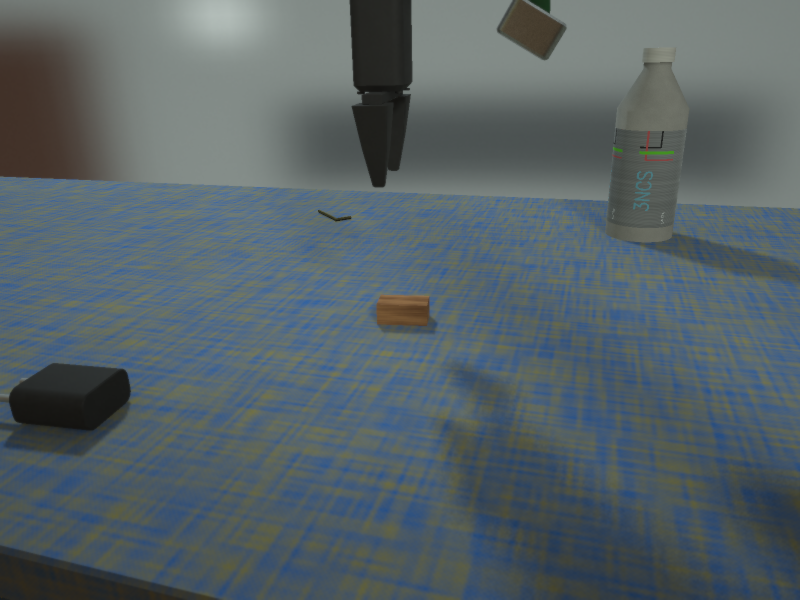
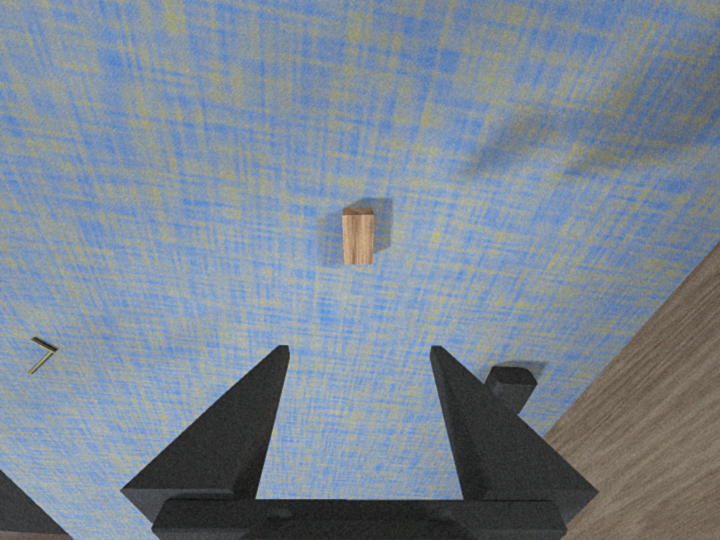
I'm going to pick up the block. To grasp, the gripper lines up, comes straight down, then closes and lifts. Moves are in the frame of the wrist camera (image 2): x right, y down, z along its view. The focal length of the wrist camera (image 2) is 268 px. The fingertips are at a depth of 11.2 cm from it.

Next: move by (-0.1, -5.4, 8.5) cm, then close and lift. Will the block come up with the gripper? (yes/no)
yes

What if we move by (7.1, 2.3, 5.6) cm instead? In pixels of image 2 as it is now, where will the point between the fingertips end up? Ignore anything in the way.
(473, 360)

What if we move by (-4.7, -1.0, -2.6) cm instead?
(213, 342)
